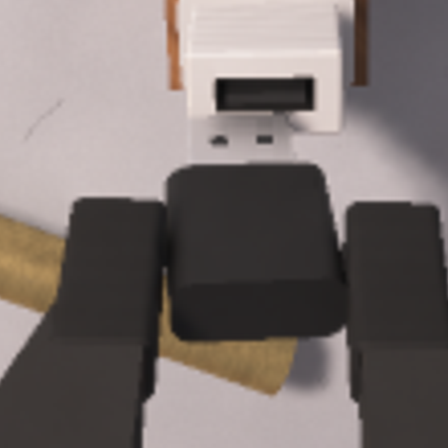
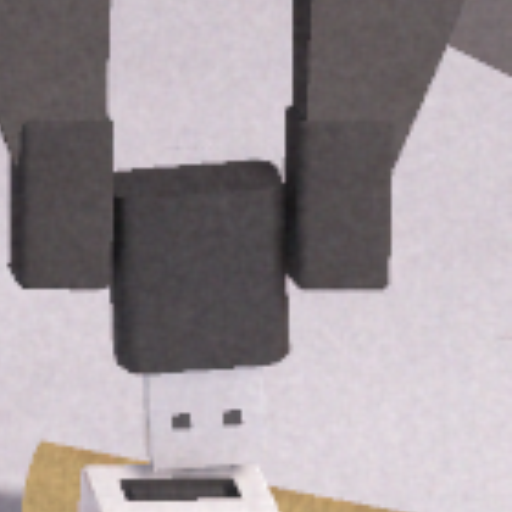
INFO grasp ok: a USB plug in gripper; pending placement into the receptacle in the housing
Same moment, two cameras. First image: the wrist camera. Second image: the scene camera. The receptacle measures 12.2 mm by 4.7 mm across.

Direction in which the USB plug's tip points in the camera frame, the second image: [0.11, 0.94, 0.32]
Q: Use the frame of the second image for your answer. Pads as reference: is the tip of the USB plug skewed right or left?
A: Right
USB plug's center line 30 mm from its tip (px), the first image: [258, 294]
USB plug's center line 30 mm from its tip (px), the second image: [194, 200]
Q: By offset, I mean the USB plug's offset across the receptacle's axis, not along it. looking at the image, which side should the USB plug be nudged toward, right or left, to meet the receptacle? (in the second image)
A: left
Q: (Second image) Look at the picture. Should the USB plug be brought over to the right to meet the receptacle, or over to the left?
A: left
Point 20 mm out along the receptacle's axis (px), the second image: [191, 316]
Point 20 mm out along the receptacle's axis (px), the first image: [262, 193]
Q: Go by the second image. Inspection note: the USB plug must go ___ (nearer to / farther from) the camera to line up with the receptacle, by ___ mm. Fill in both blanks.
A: Nearer to, 4 mm
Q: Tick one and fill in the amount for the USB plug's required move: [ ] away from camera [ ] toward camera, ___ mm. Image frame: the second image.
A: Toward camera, 4 mm
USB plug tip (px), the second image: [205, 457]
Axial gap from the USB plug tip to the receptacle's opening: 2 mm
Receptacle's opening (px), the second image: [180, 489]
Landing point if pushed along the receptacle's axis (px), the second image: [204, 471]
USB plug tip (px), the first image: [238, 130]
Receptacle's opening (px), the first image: [265, 95]
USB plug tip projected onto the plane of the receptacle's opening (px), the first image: [238, 123]
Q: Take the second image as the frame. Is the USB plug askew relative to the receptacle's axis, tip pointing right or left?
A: Right
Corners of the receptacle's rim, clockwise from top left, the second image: [117, 478], [233, 477], [243, 499], [125, 500]
